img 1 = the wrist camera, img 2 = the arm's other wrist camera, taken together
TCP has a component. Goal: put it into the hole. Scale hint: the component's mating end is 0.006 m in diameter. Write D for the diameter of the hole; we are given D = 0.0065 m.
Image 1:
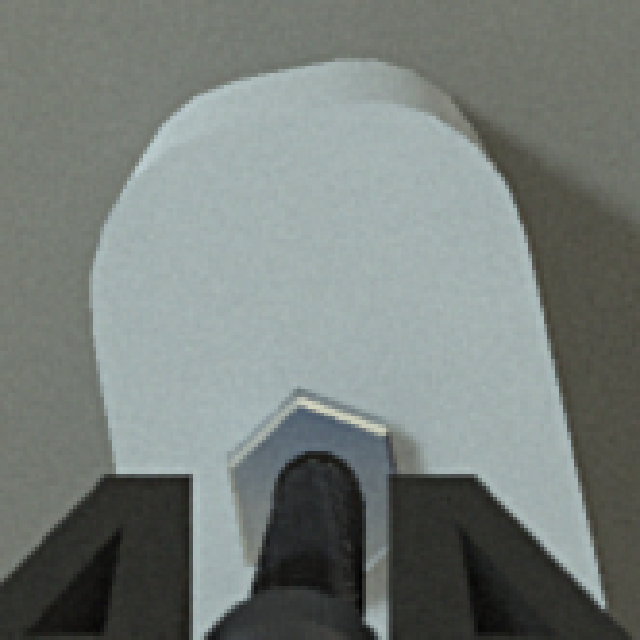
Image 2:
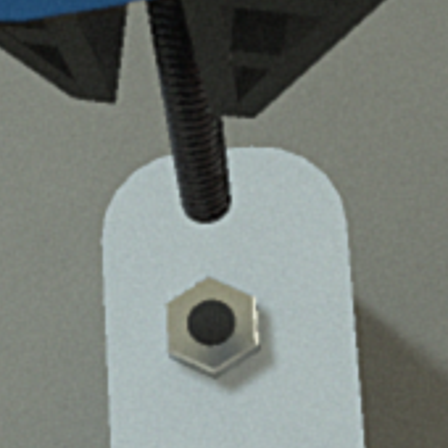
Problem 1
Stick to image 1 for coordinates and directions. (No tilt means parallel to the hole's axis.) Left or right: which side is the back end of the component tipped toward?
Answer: Left
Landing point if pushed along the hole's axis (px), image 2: [218, 282]
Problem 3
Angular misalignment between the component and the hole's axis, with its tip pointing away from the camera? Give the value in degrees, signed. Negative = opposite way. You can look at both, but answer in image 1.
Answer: 7
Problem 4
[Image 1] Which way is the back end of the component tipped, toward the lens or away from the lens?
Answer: Toward the lens
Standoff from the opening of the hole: 20.5 mm
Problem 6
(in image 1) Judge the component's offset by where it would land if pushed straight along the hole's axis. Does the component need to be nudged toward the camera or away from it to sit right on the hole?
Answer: Away from it
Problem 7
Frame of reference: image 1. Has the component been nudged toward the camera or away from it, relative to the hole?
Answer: Toward it
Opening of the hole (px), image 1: [317, 499]
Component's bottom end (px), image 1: [319, 512]
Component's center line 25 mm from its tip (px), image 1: [303, 626]
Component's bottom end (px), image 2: [206, 203]
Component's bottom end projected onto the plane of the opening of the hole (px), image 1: [318, 413]
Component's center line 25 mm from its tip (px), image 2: [183, 45]
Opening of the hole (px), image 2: [211, 322]
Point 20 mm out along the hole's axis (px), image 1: [318, 611]
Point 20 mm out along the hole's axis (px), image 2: [199, 251]
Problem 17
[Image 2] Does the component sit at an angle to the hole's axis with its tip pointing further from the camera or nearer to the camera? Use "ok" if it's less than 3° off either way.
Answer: Nearer
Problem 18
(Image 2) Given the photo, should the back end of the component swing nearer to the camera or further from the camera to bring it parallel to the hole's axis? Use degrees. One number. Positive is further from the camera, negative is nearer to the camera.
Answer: -7
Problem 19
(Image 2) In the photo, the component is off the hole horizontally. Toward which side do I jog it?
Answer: The left side
